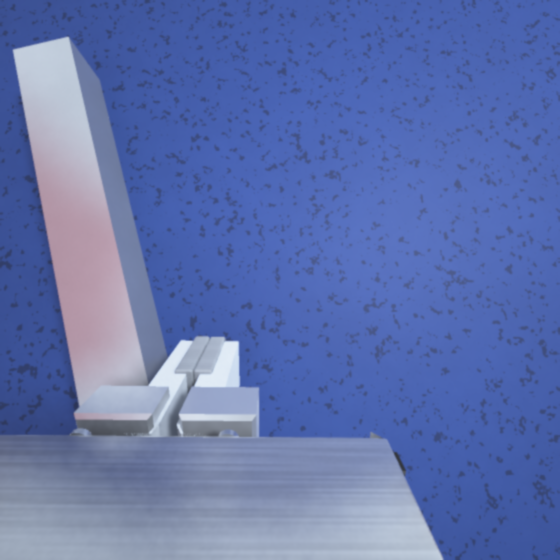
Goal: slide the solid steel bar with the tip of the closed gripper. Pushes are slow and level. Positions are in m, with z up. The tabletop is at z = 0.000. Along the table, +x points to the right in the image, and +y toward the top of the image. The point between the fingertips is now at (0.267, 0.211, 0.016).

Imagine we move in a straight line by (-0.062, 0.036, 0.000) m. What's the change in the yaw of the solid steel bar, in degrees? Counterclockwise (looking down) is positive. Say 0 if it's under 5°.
-21

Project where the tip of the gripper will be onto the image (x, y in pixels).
(80, 280)

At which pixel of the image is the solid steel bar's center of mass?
(98, 239)
